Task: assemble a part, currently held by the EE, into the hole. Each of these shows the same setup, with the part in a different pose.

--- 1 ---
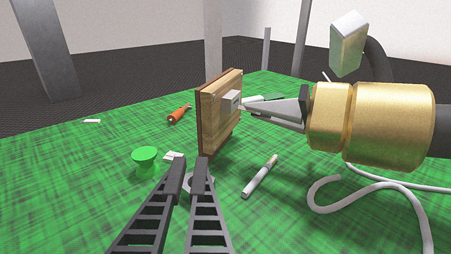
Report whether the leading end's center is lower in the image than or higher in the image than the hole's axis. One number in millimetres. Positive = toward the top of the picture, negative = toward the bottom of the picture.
-5.6

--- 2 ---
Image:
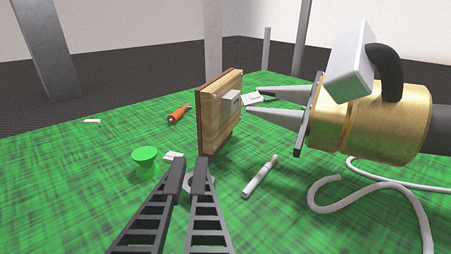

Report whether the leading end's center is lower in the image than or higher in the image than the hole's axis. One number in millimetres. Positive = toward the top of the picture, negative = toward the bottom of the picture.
1.5

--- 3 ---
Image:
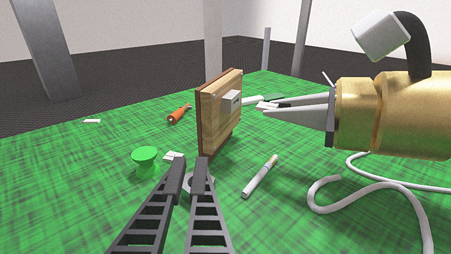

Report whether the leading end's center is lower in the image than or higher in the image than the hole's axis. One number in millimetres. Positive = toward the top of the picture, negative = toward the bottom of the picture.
0.0

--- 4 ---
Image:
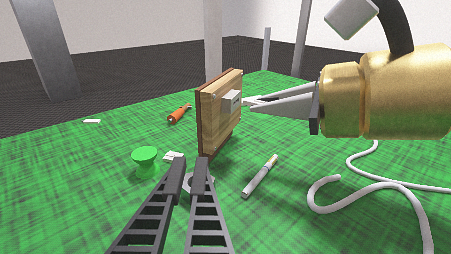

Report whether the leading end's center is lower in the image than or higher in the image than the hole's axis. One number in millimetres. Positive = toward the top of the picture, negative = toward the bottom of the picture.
2.7

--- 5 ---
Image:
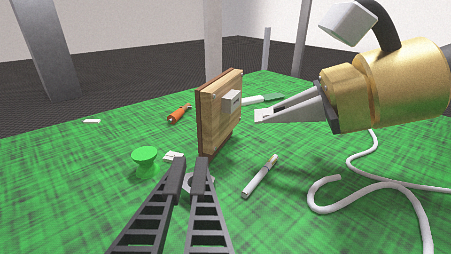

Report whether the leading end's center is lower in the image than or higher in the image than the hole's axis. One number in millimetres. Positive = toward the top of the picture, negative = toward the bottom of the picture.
-12.6
